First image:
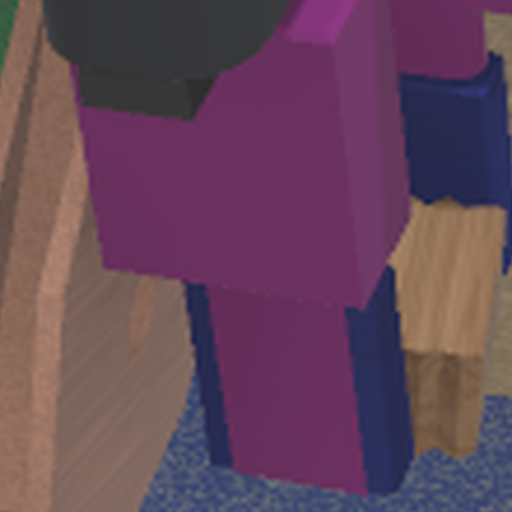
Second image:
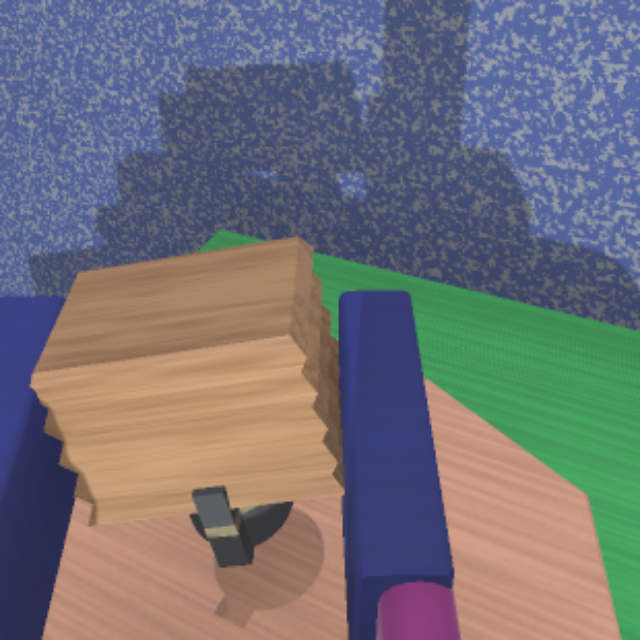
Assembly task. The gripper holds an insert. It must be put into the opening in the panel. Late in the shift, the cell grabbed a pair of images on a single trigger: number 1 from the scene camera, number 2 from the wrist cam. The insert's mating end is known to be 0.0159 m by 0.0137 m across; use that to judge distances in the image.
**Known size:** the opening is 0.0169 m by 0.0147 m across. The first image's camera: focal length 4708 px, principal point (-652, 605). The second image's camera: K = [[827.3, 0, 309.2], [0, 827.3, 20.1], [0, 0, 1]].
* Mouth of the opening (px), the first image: (143, 306)
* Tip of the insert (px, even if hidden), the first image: (230, 307)
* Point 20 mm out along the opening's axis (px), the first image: (296, 338)
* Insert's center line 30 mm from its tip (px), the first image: (471, 329)
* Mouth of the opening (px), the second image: (269, 553)
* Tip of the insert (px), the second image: (247, 503)
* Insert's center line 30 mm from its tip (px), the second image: (180, 318)
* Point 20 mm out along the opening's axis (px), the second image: (249, 436)
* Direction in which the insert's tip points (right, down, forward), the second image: [0.22, 0.90, 0.36]
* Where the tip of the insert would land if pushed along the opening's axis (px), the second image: (258, 566)
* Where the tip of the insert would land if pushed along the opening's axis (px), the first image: (146, 290)
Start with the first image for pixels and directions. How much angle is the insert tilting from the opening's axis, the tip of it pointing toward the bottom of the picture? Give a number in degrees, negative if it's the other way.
6
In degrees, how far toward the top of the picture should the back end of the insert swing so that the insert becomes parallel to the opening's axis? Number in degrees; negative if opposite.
-6
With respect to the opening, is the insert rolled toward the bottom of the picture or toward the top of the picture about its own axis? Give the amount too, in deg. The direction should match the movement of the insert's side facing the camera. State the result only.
Down, 26 degrees
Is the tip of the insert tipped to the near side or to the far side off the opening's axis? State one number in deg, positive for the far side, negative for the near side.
-4
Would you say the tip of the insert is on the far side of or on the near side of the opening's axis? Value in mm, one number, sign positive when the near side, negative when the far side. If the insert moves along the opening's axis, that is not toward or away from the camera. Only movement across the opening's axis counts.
0.3
